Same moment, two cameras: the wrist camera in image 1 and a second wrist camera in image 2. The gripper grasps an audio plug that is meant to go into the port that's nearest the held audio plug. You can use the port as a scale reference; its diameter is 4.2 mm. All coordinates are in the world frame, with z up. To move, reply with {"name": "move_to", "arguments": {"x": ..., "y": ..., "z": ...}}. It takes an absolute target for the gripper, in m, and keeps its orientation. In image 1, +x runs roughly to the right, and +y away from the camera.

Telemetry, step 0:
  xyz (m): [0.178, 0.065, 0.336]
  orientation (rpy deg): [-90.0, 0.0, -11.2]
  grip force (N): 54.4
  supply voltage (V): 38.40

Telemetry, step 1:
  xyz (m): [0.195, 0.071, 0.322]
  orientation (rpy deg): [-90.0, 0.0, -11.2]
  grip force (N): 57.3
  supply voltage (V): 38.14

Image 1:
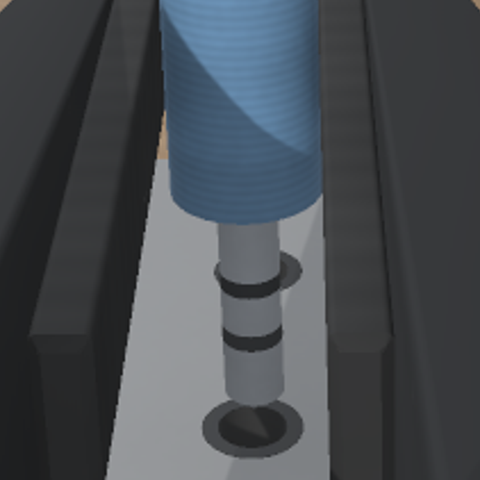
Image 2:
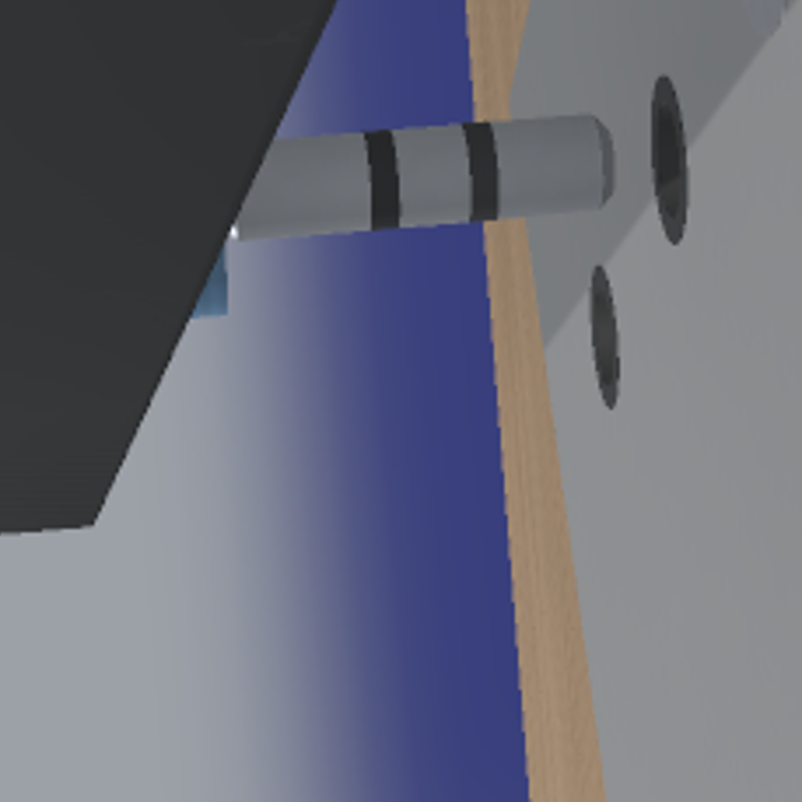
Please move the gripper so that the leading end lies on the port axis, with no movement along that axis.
{"name": "move_to", "arguments": {"x": 0.195, "y": 0.071, "z": 0.322}}

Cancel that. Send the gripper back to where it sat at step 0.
{"name": "move_to", "arguments": {"x": 0.178, "y": 0.065, "z": 0.336}}
